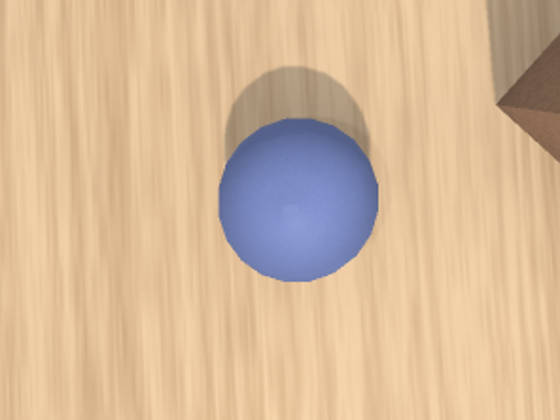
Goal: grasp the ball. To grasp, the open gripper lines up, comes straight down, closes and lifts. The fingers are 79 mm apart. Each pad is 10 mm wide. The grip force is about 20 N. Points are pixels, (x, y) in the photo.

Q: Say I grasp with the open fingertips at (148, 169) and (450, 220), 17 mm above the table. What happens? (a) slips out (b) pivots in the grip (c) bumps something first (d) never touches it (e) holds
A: e
